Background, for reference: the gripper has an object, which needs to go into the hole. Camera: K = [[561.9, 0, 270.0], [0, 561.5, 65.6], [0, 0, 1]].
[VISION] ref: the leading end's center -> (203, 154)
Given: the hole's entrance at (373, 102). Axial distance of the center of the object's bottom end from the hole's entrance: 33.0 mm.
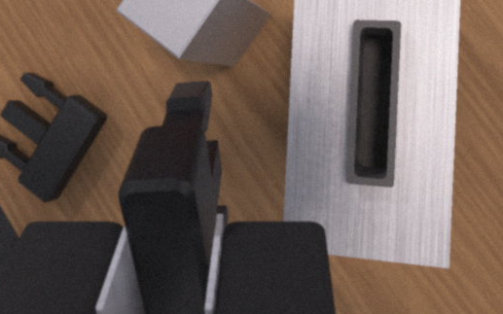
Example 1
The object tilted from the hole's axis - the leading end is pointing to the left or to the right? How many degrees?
11° left

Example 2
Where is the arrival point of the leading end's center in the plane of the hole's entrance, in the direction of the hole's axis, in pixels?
(248, 139)

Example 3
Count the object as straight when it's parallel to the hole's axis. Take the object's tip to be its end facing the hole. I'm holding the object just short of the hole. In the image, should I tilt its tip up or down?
Down

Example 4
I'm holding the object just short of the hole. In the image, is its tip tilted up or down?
Up

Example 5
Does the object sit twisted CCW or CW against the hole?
It sits twisted 4° CCW.

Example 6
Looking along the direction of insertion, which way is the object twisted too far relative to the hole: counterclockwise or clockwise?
counterclockwise

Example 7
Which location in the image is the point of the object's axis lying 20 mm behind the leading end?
(189, 229)

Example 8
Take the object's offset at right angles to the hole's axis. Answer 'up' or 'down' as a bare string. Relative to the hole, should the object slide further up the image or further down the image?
up

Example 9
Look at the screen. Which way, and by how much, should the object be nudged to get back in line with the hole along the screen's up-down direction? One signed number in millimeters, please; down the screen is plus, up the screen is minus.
-9 mm

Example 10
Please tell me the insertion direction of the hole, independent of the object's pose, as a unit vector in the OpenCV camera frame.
[0.21, 0.04, 0.98]

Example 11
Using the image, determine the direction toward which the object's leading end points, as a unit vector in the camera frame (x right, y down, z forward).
[0.00, -0.42, 0.91]
